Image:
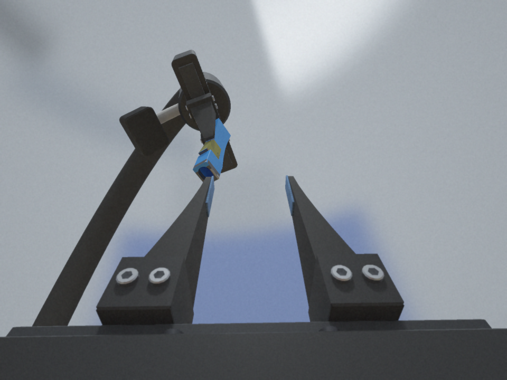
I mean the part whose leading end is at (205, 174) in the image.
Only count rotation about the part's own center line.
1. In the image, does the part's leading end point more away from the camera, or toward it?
toward

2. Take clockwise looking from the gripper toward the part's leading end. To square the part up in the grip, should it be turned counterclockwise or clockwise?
counterclockwise

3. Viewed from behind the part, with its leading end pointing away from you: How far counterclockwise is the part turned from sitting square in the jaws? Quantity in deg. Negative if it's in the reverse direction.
-14

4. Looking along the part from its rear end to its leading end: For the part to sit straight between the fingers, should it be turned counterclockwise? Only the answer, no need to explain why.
yes
